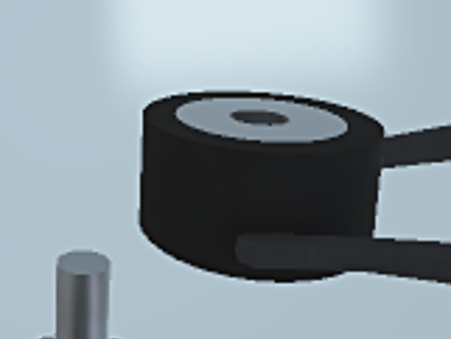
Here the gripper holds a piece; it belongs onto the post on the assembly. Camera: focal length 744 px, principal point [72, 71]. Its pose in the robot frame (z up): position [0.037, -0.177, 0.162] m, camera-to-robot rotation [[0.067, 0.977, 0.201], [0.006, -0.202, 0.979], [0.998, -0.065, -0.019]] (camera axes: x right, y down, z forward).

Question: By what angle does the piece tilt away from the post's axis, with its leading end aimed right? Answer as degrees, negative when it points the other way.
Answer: 0
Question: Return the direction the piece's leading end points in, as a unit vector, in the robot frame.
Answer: [1.00, 0.00, -0.09]
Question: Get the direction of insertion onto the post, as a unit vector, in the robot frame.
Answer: [1.00, 0.00, -0.09]
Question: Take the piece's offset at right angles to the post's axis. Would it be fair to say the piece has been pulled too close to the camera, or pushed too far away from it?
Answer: pushed
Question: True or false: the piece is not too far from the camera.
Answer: False
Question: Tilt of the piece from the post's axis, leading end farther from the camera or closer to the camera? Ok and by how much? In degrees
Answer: 0°
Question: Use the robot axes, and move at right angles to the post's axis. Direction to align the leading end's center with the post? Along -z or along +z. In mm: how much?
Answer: -z, 29.6 mm
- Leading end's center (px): [251, 230]
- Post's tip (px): [83, 262]
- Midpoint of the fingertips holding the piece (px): [214, 195]
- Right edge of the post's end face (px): [110, 264]
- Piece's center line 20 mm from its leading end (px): [259, 121]
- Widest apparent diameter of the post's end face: 53 px
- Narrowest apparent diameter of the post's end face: 24 px
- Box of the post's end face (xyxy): [56, 250, 110, 274]
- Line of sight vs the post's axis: 64°
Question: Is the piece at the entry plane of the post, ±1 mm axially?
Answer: Yes
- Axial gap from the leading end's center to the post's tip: 0.2 mm
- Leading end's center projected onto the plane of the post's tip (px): [251, 232]
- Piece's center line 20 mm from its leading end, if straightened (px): [259, 121]
